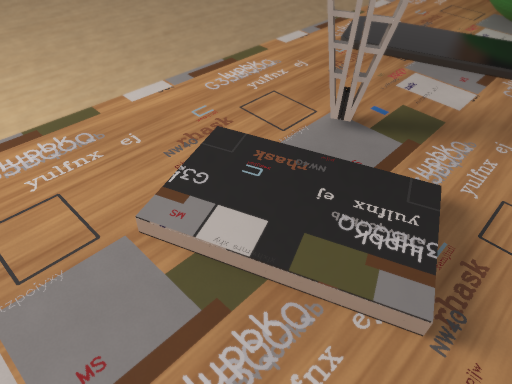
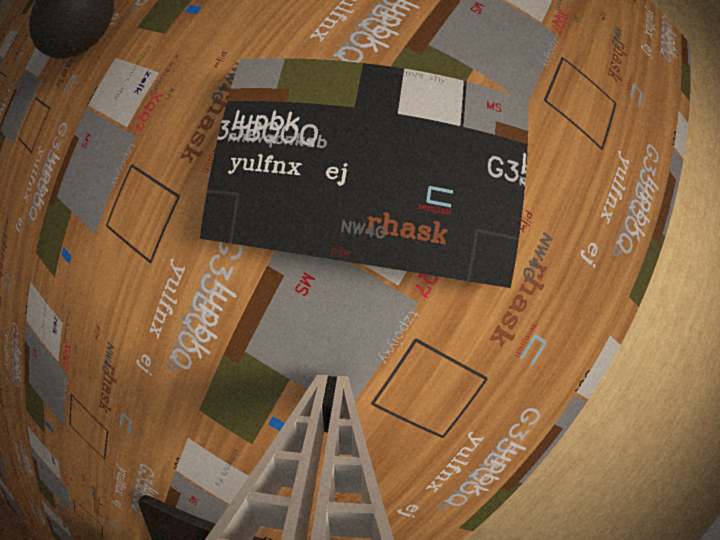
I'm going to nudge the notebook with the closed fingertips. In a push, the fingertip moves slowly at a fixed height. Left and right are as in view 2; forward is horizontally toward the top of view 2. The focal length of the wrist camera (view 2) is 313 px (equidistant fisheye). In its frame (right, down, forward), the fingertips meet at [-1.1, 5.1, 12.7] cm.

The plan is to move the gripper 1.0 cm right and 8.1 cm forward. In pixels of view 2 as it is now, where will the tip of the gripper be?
[357, 193]

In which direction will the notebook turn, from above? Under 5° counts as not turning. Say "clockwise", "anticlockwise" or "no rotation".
no rotation

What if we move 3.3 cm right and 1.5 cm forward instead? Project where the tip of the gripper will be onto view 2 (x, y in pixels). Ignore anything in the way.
[412, 358]

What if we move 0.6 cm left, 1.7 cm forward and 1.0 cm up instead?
[312, 360]
